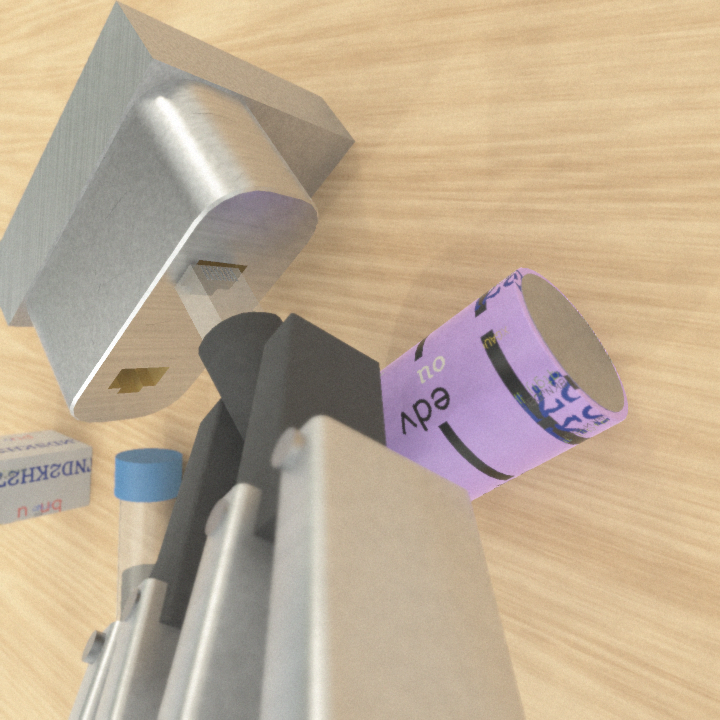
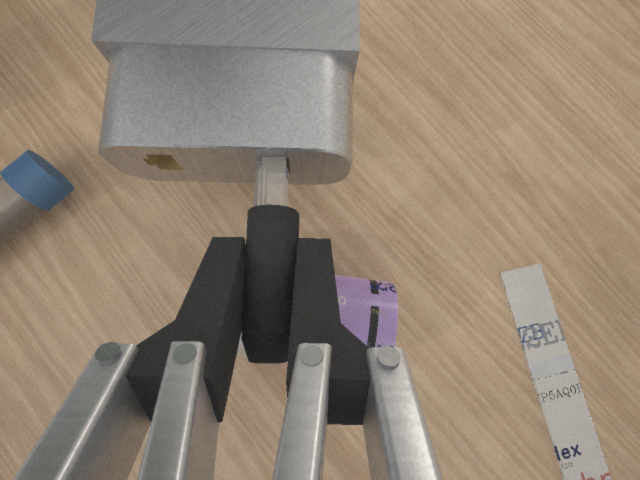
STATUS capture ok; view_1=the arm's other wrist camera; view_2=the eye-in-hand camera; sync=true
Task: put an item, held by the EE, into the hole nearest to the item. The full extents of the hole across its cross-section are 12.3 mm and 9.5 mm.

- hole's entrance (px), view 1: x=215, y=275
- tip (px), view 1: x=206, y=276
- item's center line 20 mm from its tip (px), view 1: x=251, y=356
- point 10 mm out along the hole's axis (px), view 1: x=237, y=313
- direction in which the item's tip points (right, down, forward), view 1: [-0.50, -0.79, 0.36]
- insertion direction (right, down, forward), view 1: [-0.51, -0.79, 0.35]
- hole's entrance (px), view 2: x=277, y=165
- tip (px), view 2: x=275, y=163
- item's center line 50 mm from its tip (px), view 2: x=269, y=335
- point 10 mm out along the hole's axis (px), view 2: x=276, y=197
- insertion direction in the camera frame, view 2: [0.01, -0.98, 0.18]
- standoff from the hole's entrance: 0 mm
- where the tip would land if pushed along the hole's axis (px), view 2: x=275, y=163
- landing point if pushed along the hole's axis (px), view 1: x=206, y=276
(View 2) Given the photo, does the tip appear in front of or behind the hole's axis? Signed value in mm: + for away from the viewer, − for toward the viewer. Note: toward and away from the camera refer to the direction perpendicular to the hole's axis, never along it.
-2
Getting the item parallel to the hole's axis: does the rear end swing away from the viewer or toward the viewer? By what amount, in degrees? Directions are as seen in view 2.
0 degrees
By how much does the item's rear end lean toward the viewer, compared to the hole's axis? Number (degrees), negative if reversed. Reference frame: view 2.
0
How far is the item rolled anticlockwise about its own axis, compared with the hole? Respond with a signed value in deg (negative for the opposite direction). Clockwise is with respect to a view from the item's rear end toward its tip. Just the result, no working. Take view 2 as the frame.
2
